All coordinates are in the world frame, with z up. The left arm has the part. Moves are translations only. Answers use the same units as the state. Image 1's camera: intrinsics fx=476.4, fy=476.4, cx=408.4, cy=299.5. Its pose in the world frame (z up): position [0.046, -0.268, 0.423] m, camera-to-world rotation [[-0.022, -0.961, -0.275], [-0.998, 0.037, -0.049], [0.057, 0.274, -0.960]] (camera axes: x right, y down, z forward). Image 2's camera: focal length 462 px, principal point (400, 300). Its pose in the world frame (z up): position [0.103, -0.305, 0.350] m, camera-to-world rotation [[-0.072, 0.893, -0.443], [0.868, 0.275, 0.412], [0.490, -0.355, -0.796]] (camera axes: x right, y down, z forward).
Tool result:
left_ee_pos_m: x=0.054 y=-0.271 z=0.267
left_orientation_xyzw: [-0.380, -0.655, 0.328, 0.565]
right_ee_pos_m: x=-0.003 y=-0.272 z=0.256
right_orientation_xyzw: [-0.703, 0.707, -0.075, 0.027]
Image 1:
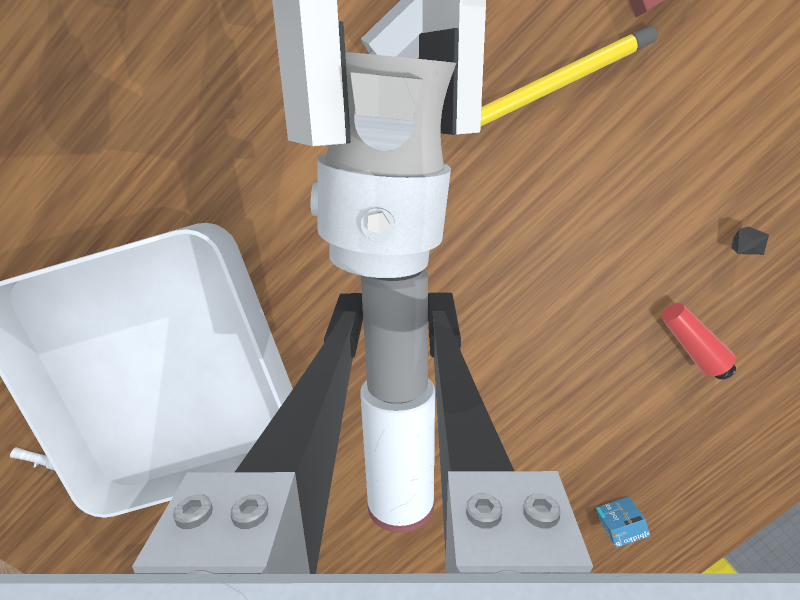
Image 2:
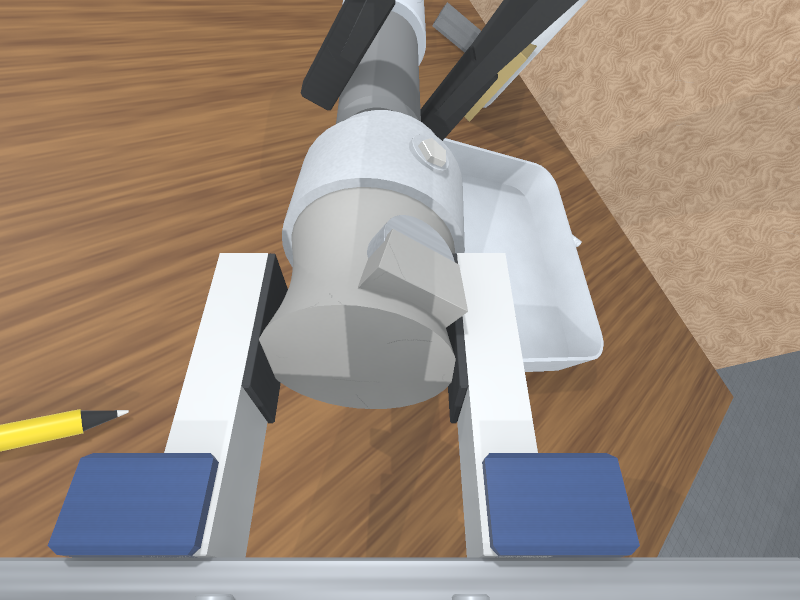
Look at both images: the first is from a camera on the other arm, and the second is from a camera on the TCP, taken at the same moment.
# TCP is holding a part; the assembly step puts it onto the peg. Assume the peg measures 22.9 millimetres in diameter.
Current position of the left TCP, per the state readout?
x=0.054 y=-0.271 z=0.267
